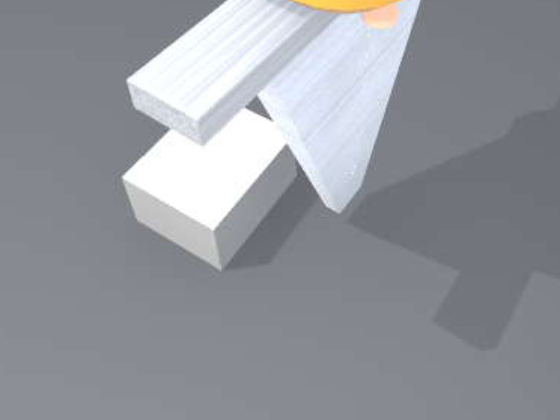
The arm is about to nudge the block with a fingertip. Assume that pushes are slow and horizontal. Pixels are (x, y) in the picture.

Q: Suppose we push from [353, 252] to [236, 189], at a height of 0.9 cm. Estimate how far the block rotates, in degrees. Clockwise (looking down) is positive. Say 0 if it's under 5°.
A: 0
